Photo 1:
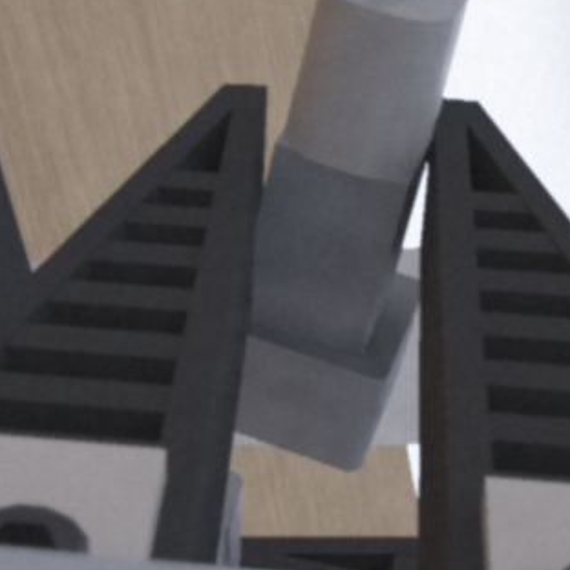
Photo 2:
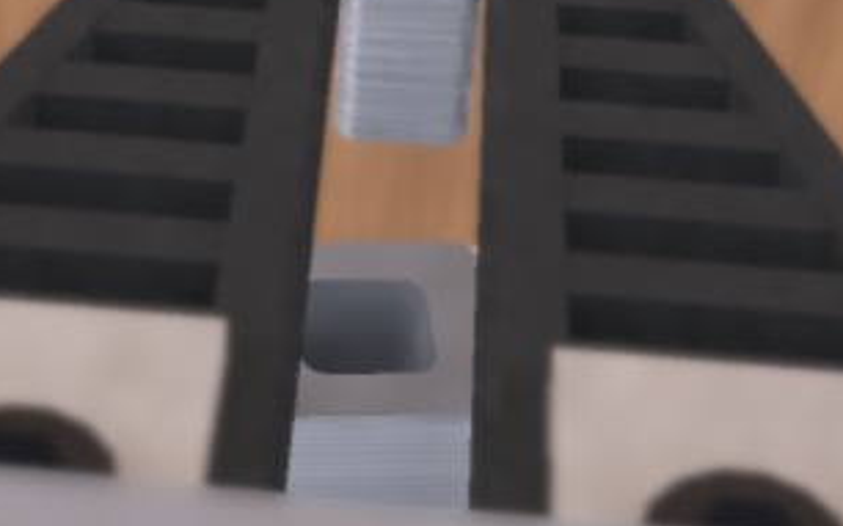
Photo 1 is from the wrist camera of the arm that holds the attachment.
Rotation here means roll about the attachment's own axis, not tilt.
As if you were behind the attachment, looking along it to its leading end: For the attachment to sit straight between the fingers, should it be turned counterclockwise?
yes
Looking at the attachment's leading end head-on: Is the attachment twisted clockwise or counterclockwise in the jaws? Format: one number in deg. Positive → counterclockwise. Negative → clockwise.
12
